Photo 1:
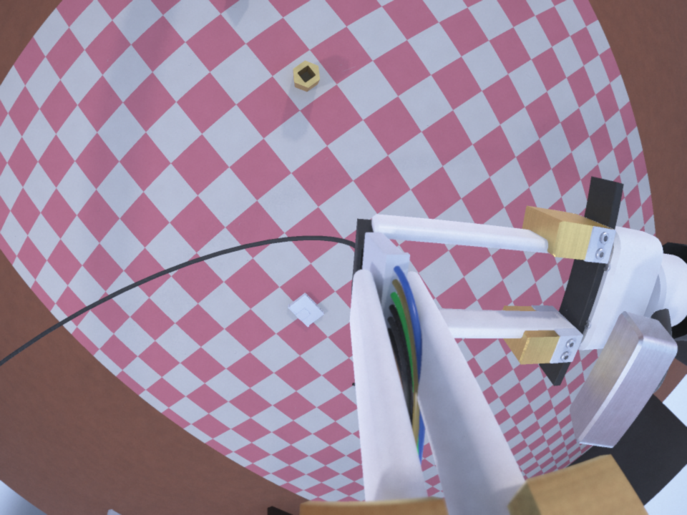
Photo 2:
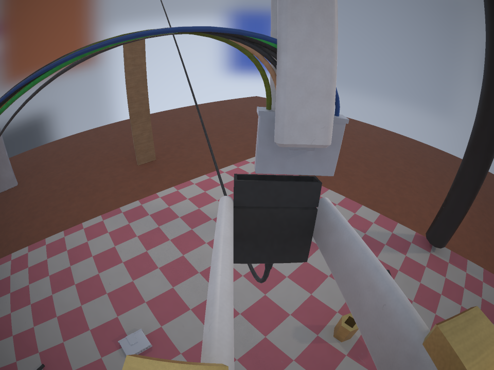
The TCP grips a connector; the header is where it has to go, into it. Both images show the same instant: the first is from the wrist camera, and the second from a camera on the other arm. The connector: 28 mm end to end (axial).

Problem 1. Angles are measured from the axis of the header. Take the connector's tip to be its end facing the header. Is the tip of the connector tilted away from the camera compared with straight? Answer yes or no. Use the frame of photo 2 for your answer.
yes
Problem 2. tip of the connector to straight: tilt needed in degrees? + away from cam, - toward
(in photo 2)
-10.5°
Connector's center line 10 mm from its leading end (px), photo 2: (298, 151)
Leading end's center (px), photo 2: (294, 171)
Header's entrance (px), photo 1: (366, 292)
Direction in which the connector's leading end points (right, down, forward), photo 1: [-0.17, -0.33, 0.93]
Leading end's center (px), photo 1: (369, 278)
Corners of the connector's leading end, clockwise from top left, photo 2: (254, 166), (329, 169), (333, 176), (255, 173)
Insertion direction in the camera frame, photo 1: [0.02, -0.33, 0.94]
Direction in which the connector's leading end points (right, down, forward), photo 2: [-0.06, 0.85, 0.52]
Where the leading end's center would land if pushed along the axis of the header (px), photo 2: (294, 178)
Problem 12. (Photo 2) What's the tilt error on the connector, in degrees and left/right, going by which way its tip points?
3.0° left
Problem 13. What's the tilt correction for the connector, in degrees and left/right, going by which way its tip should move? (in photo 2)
3.0° right
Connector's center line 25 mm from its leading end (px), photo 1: (388, 309)
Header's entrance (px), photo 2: (277, 178)
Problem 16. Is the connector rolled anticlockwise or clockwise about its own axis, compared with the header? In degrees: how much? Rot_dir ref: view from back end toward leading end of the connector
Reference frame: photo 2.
Anticlockwise, 0.5 deg
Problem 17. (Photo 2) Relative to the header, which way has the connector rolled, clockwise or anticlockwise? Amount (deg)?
Anticlockwise, 0.5 deg
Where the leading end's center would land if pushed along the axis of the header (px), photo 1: (369, 275)
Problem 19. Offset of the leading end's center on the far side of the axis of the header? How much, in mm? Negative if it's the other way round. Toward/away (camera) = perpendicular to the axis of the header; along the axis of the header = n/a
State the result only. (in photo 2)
1.5
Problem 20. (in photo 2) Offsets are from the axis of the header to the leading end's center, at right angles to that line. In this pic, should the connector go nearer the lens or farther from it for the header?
Nearer
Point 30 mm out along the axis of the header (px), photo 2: (283, 111)
